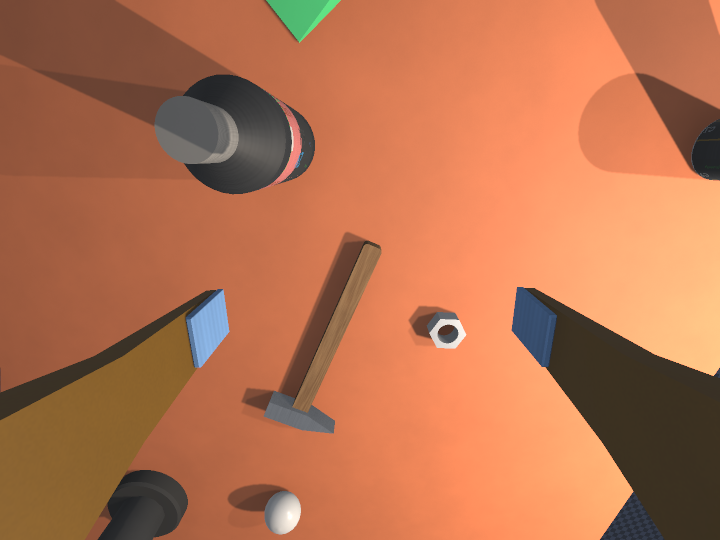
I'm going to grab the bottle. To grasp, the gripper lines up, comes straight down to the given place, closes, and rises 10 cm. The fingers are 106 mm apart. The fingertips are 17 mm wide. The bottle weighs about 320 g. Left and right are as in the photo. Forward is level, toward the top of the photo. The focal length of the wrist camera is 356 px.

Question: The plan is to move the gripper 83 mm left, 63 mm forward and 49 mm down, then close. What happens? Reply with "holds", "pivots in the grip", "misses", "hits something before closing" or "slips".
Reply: holds
